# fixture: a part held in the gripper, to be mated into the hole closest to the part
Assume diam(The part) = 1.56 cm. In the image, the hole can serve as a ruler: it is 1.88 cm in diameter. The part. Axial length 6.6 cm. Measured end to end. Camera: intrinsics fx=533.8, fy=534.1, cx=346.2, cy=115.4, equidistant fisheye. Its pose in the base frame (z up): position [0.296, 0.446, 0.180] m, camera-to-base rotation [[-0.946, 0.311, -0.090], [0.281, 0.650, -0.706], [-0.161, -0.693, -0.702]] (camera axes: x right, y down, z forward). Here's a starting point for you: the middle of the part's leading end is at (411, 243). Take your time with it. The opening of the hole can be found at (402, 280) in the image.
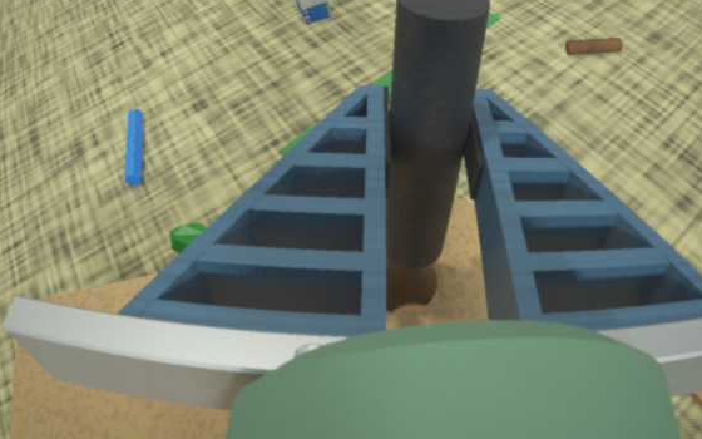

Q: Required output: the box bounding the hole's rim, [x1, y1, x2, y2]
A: [368, 250, 437, 312]
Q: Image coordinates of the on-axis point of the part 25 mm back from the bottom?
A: (422, 172)
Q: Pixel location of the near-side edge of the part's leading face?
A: (416, 269)
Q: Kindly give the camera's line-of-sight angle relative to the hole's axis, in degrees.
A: 27
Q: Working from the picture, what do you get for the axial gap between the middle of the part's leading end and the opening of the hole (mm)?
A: 17
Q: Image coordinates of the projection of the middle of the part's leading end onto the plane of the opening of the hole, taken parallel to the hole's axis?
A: (415, 274)
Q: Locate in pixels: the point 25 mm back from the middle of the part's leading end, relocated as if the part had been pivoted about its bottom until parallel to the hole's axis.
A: (403, 182)
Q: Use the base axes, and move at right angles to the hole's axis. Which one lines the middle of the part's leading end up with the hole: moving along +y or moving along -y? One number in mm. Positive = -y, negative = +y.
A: 0
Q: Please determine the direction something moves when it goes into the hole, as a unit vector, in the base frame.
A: [0.00, 0.00, -1.00]
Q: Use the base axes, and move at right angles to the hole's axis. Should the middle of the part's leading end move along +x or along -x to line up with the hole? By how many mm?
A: 4 mm +x
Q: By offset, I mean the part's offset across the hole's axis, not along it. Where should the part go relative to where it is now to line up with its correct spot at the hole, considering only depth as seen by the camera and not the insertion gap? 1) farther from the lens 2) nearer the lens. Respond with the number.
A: 2
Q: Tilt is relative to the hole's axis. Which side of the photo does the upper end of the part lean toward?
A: The right.
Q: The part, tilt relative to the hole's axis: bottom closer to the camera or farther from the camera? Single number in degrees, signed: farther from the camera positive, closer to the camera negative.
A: -5
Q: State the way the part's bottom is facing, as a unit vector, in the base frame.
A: [0.18, 0.05, -0.98]
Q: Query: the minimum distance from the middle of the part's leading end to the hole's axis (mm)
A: 4
